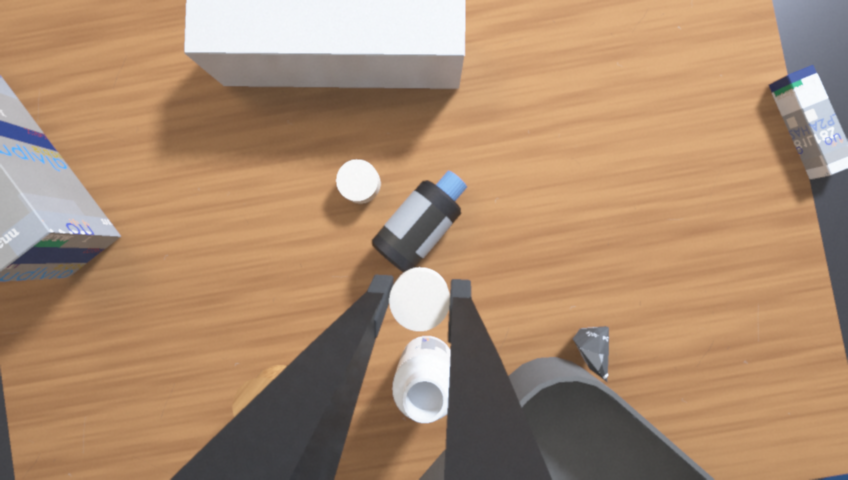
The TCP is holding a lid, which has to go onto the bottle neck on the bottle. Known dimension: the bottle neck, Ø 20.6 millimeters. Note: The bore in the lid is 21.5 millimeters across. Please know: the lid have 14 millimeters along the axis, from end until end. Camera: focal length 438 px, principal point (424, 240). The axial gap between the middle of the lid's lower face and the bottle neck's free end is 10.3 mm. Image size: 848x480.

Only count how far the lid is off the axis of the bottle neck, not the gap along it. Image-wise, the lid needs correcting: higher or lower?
Lower
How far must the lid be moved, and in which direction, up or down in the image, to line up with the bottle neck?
47.3 mm down
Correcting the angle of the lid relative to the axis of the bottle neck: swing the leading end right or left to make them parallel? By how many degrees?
1 degree right
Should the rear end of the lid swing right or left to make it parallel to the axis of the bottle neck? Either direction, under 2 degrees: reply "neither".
neither
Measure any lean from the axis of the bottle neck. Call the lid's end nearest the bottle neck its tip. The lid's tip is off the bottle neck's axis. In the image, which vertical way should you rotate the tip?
Down
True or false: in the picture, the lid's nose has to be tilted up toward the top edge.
False
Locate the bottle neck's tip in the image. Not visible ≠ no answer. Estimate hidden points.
(424, 400)
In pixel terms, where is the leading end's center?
(420, 295)
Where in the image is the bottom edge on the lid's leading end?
(420, 323)
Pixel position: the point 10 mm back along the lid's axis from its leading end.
(420, 299)
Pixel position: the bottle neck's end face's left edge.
(402, 400)
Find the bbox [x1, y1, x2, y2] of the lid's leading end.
[392, 267, 448, 323]
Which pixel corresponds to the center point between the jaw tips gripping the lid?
(421, 285)
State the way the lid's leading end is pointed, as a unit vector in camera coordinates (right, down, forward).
[0.01, -0.03, 1.00]
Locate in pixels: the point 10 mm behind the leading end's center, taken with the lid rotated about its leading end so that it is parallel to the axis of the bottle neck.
(419, 297)
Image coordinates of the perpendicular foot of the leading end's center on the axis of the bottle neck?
(424, 408)
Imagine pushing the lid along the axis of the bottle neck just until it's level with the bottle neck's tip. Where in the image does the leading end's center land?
(421, 293)
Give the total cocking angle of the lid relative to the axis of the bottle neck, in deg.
4
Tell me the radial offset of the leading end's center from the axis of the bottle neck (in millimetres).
47.4
